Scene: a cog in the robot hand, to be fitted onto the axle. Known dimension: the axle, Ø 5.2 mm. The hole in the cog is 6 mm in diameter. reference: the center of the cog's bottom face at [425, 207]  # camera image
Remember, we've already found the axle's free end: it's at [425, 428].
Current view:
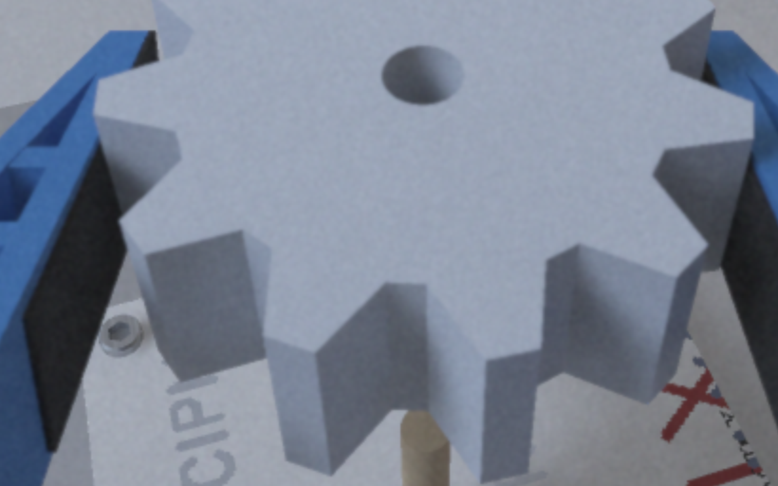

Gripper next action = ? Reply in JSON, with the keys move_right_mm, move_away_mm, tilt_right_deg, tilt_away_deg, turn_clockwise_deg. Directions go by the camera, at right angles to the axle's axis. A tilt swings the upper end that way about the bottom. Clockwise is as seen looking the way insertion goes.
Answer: {"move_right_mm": 0.0, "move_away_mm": 0.3, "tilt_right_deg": 0, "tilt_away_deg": 0, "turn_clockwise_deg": 0}
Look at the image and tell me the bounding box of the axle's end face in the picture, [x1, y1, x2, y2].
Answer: [400, 404, 450, 452]
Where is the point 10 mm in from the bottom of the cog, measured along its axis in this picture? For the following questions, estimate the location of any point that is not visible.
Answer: [423, 123]
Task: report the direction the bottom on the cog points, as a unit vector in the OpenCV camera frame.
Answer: [0.01, 0.74, 0.67]
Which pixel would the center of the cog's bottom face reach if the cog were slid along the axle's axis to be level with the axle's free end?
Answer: [425, 431]
